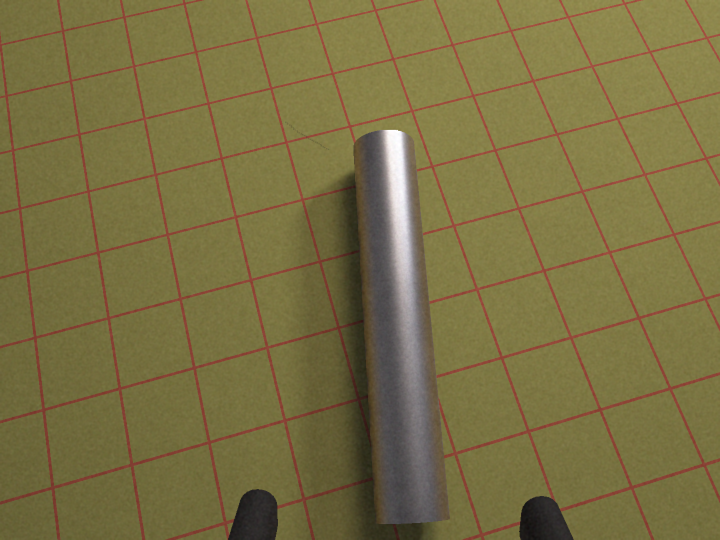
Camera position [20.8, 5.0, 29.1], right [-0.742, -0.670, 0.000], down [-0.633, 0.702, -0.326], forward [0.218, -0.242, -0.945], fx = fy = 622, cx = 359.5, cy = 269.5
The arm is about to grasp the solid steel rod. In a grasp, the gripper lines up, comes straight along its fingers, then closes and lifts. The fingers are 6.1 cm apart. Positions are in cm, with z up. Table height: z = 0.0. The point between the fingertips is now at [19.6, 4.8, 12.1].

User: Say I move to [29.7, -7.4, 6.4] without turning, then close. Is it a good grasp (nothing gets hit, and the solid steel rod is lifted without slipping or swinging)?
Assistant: No.
